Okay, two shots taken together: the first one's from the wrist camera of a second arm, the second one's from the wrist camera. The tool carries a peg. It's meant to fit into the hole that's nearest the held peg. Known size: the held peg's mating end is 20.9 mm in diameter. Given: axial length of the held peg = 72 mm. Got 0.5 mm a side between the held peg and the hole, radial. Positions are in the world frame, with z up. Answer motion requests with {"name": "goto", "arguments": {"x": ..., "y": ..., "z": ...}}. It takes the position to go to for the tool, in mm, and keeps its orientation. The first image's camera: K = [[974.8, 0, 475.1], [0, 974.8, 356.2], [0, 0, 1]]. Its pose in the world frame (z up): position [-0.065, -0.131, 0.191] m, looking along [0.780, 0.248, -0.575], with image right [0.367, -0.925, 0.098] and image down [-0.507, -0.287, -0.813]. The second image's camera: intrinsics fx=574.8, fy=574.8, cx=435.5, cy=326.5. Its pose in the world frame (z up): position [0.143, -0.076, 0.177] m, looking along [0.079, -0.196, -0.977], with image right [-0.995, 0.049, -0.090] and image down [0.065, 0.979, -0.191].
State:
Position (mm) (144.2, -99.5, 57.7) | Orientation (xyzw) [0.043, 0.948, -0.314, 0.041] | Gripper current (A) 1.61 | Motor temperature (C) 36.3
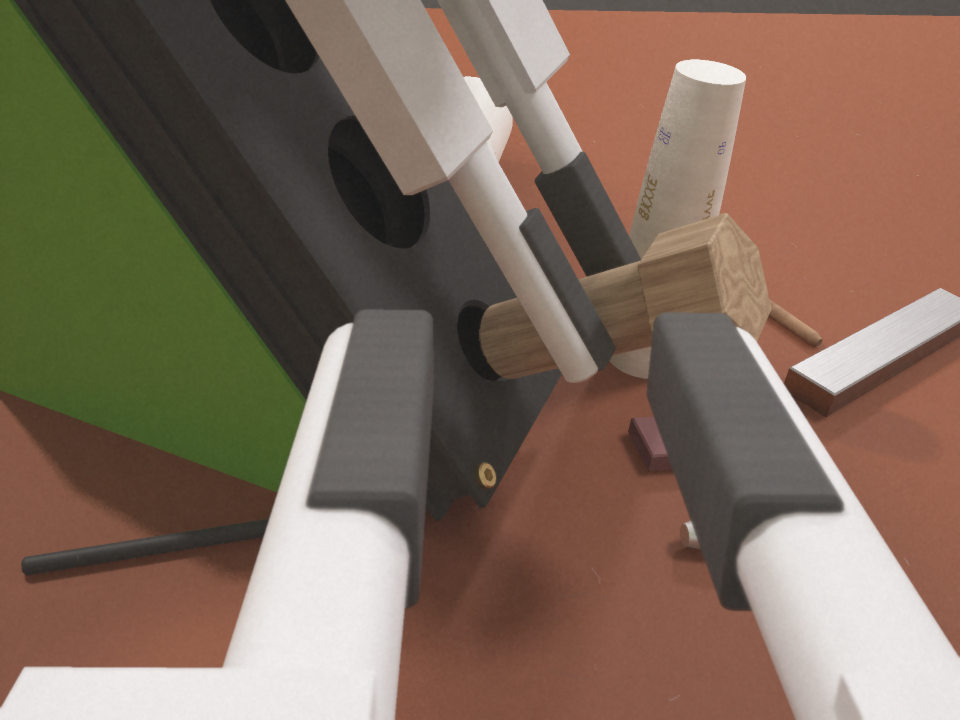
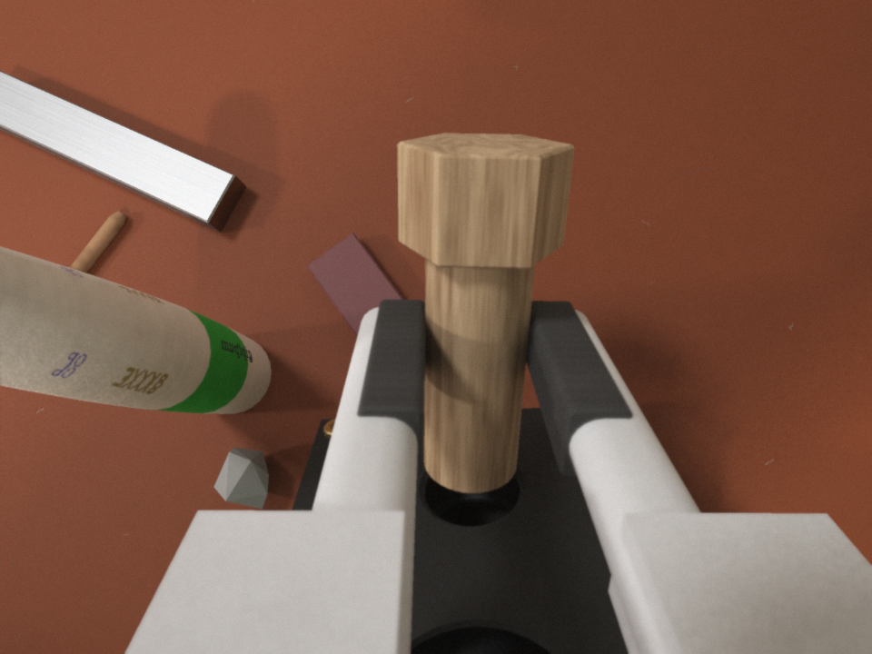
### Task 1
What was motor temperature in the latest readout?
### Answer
36.3 C
